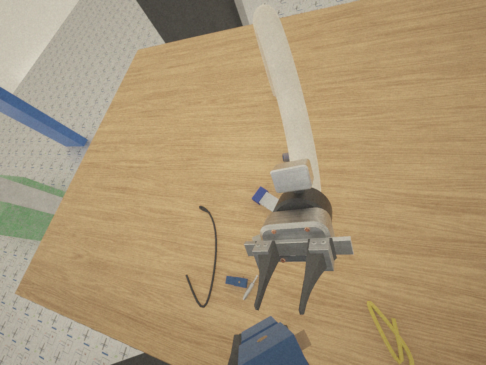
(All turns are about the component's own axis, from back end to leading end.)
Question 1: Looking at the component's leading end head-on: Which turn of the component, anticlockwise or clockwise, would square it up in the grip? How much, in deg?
25° anticlockwise
